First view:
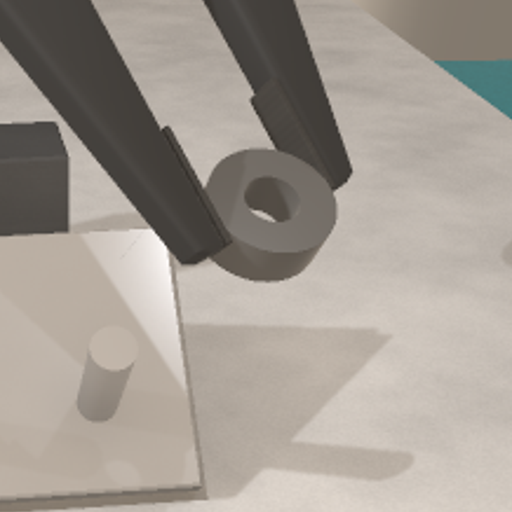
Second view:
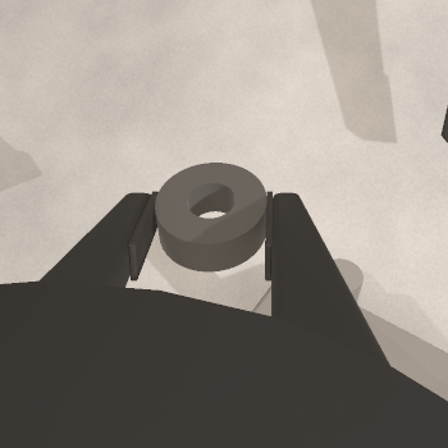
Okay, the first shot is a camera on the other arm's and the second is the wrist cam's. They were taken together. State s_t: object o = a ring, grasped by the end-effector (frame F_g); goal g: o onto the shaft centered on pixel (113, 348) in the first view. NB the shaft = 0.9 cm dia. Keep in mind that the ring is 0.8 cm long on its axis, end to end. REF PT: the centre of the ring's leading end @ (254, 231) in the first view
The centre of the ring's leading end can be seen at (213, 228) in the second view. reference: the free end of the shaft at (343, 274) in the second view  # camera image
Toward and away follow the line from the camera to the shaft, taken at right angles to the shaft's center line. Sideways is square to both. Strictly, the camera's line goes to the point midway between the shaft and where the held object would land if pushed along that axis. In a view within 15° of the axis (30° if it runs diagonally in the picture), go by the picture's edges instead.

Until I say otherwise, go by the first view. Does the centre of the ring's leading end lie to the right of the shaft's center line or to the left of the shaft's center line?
Right

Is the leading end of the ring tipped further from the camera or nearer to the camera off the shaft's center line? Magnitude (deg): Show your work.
Leading end at (254, 231)
10 mm back along its center line: (276, 192)
If it were straight, that would be at (272, 198)
The difference has a component of 7.6 px further from the camera
At about 5.09 px/mm, that's 7.6 / 5.09 = 1.5 mm
Its rear end leans asin(1.5 / 10) = 9° that way, so its leading end points nearer to the camera
Answer: Nearer, 9°

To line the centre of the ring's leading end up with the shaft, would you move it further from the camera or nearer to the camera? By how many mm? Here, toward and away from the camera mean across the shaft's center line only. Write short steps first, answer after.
The first view: leading end at (254, 231), shaft at (113, 348)
The second view: leading end at (213, 228), shaft at (343, 274)
Let g be the gap along the axis, d the offset away from the first view's camera, and s the offset to the right in the first view
s ≈ 15.2 mm
In the first view it looks 26.6 mm out along the axis: 0.43 g + 0.9 d - 0.1 s = 26.6
In the second view it looks 0.4 mm out along the axis: 0.69 g - 0.56 d + 0.46 s = 0.4
Solving: g = 11.4 mm, d = 25.8 mm
Answer: Nearer, 25.8 mm

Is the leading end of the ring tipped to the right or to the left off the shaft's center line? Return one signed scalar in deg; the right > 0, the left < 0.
-1
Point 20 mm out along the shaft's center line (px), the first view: (129, 296)
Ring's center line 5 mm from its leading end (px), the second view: (212, 211)
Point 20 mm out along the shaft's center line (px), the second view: (362, 207)
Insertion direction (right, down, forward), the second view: [-0.14, 0.86, 0.50]
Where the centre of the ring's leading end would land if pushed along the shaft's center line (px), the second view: (209, 266)
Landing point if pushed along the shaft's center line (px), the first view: (237, 263)
